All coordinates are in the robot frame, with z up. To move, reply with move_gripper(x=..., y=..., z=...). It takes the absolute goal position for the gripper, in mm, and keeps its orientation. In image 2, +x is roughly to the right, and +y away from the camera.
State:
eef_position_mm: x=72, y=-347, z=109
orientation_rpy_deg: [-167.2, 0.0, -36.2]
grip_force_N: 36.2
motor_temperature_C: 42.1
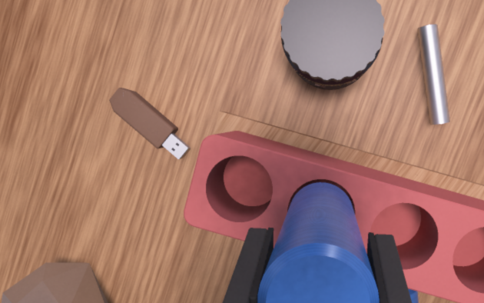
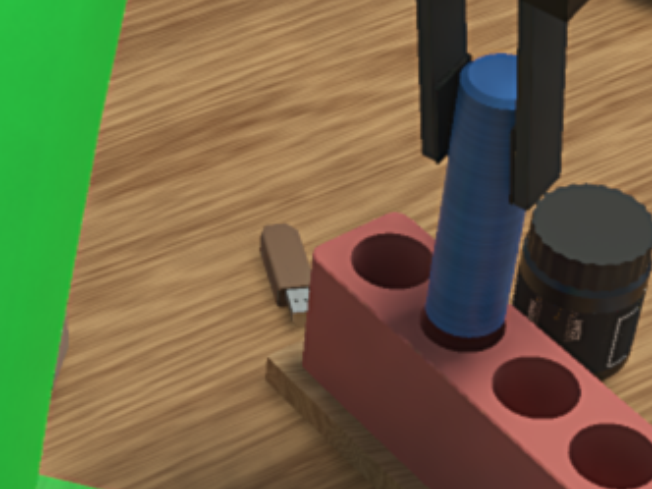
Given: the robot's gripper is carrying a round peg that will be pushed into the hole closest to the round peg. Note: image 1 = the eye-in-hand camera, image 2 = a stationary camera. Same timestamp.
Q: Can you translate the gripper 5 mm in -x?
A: move_gripper(x=67, y=-347, z=109)
